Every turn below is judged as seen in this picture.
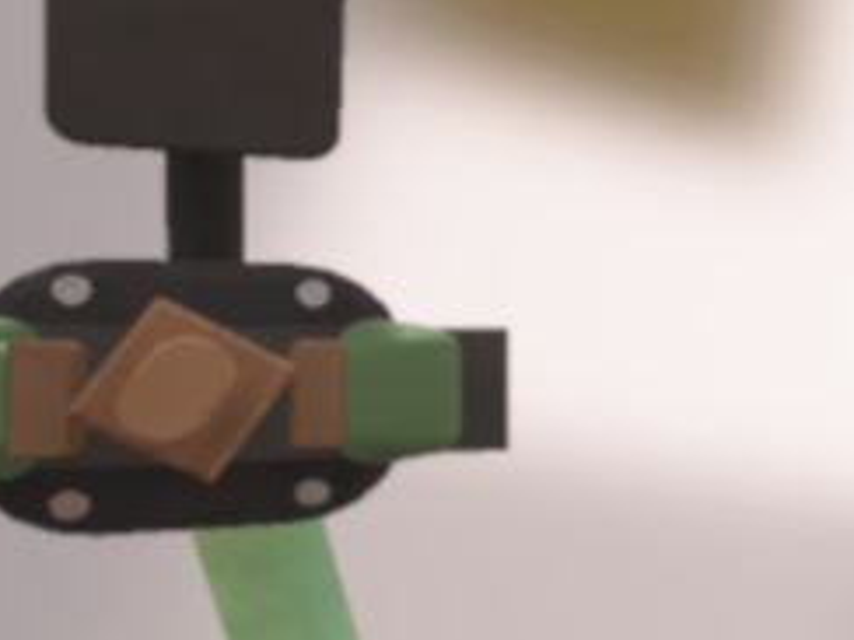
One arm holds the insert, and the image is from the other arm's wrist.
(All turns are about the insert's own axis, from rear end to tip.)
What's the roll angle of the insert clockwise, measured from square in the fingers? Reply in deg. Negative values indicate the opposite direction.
32
